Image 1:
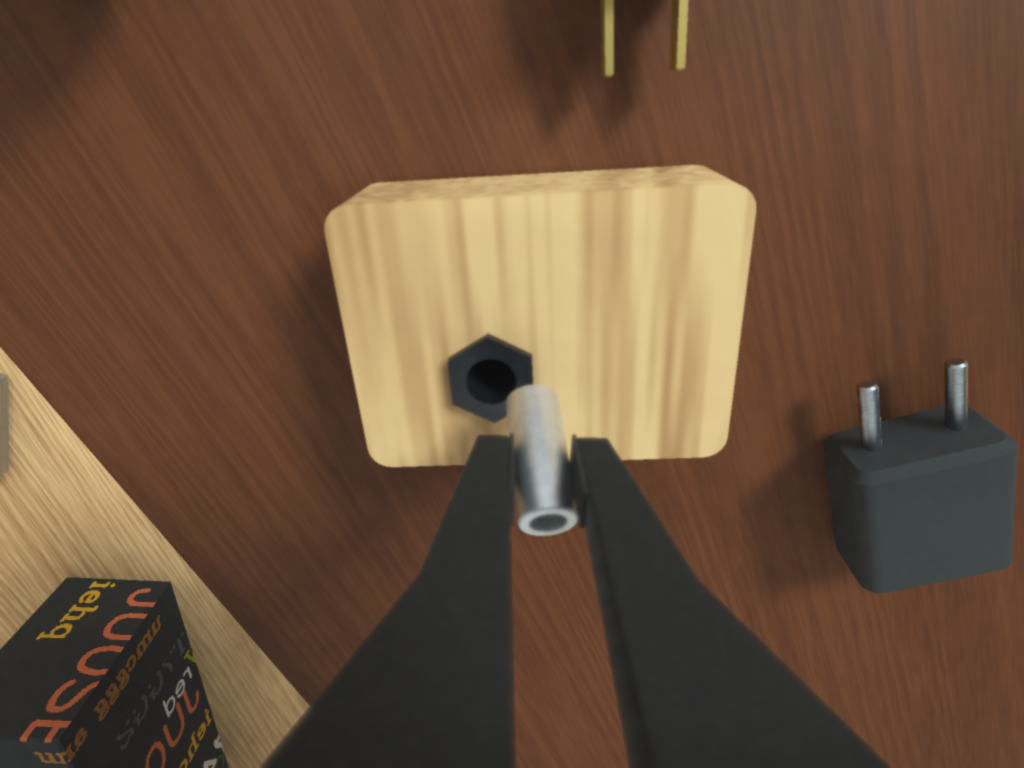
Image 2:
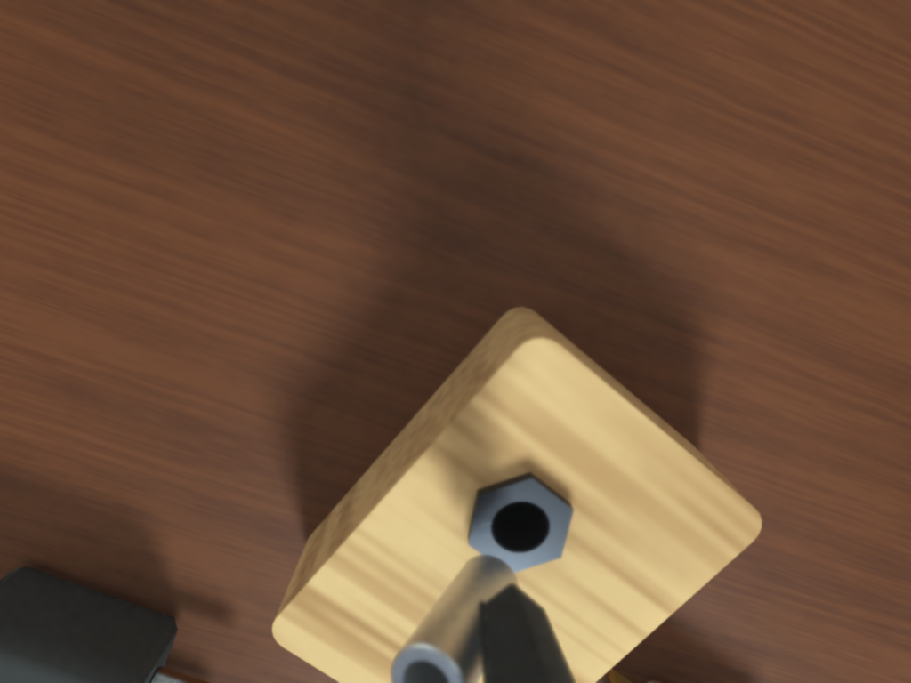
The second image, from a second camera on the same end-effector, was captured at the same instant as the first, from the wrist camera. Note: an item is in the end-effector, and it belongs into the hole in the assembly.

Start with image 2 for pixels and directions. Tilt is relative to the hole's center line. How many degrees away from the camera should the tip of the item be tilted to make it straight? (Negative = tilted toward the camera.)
-15°
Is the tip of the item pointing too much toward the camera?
No
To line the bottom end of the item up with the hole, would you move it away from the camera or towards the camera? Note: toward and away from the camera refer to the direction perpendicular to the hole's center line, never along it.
towards
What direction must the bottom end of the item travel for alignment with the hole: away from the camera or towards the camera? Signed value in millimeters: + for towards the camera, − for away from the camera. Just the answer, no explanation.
4.8
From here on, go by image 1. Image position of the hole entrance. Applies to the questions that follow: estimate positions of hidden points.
(491, 382)
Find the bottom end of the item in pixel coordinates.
(532, 401)
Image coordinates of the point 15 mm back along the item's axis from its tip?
(541, 468)
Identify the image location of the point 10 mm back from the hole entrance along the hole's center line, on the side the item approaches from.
(488, 406)
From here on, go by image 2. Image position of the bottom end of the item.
(489, 585)
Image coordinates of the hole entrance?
(520, 527)
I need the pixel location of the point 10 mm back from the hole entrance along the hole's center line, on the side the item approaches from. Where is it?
(528, 565)
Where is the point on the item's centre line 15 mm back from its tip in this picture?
(457, 637)
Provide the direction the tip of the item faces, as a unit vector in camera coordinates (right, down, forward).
[0.35, -0.05, 0.93]
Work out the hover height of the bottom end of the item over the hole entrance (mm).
7.3
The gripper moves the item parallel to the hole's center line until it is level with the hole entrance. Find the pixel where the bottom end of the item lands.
(486, 556)
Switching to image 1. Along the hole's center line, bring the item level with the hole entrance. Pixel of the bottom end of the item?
(532, 384)
